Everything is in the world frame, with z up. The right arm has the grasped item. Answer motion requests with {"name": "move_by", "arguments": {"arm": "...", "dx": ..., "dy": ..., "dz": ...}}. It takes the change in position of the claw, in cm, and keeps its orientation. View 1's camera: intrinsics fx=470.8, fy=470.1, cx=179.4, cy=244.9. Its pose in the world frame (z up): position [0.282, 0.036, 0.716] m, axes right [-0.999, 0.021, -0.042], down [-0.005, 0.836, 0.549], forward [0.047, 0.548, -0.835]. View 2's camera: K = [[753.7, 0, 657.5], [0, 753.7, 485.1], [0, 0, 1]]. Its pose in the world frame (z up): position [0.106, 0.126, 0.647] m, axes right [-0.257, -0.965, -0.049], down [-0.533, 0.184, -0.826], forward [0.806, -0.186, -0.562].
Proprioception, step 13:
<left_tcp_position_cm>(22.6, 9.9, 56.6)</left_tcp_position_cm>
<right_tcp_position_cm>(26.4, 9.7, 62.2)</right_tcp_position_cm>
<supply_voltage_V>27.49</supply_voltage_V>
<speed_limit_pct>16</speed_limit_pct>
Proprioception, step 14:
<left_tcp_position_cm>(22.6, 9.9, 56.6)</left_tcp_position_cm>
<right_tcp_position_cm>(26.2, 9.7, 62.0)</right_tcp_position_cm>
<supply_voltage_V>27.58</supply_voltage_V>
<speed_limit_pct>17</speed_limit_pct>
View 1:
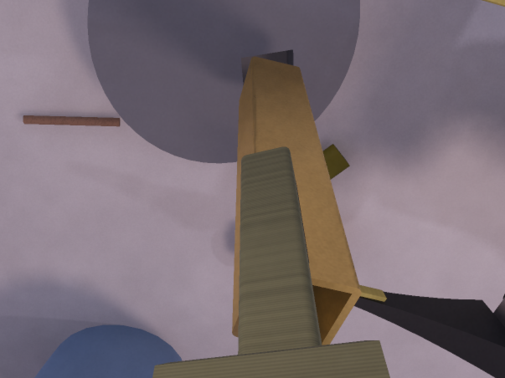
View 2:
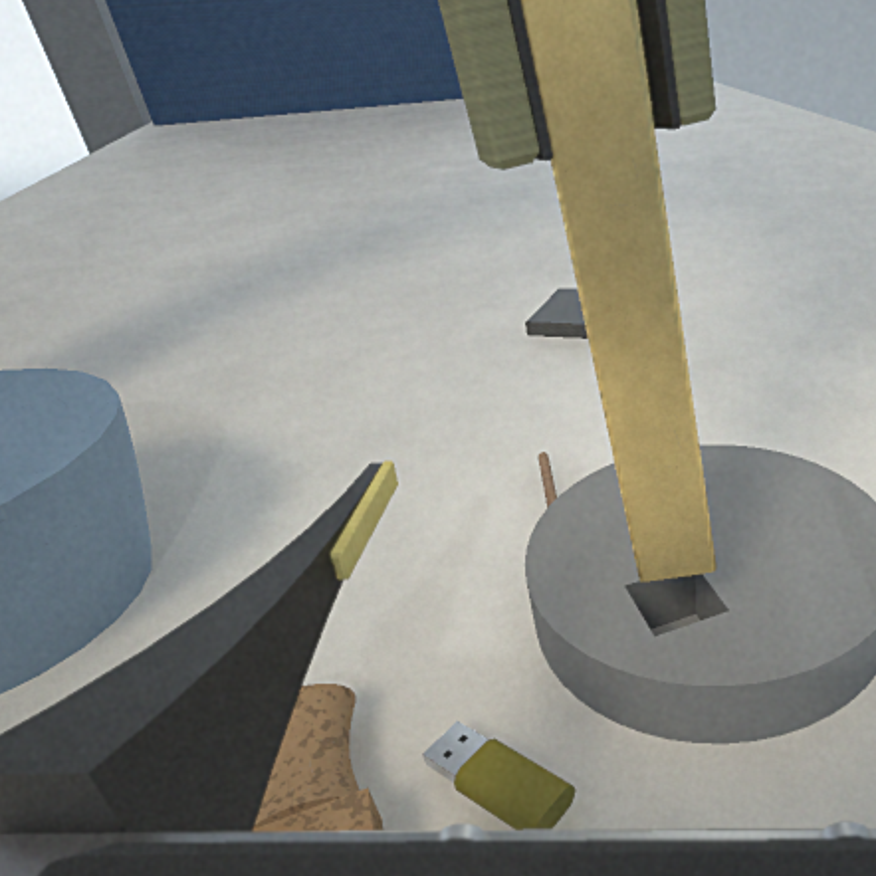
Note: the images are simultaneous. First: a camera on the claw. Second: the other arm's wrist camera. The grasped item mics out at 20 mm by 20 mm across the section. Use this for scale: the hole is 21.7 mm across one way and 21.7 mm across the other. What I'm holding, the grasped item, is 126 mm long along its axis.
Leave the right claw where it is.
{"name": "move_by", "arguments": {"arm": "right", "dx": 0.0, "dy": 0.0, "dz": 0.0}}

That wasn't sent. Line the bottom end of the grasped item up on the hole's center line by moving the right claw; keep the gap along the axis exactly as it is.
{"name": "move_by", "arguments": {"arm": "right", "dx": -0.2, "dy": 0.1, "dz": 0.0}}
